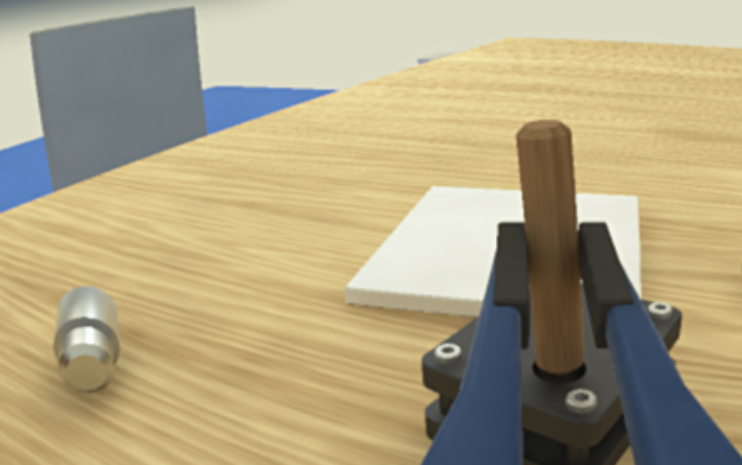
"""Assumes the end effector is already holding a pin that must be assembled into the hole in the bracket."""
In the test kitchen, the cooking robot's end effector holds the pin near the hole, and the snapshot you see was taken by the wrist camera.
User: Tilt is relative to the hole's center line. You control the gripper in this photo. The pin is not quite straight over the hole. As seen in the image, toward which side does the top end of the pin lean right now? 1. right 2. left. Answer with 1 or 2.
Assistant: 2
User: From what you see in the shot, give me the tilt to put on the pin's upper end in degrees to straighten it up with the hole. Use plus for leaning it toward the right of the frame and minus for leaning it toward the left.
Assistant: 5.2°
